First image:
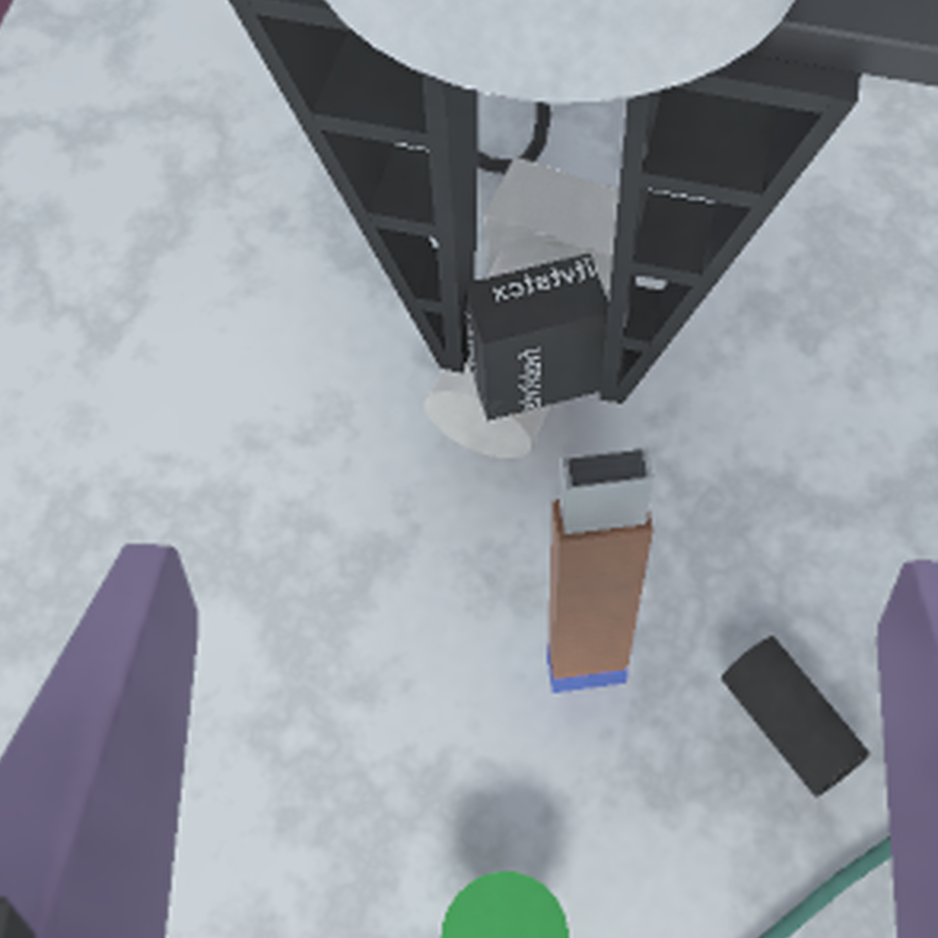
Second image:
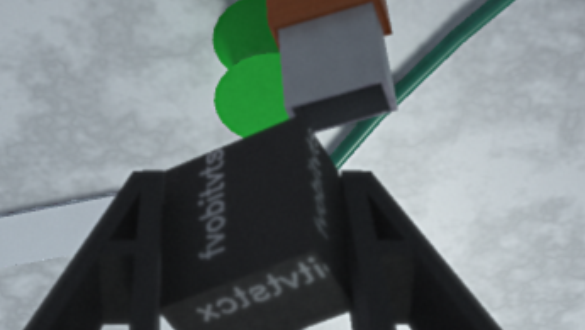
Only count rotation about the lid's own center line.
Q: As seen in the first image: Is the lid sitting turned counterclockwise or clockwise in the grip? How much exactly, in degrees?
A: Counterclockwise, 29.0°

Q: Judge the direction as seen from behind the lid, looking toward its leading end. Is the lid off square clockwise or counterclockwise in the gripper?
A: Counterclockwise

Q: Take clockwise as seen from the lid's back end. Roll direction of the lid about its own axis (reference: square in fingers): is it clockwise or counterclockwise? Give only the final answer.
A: Counterclockwise
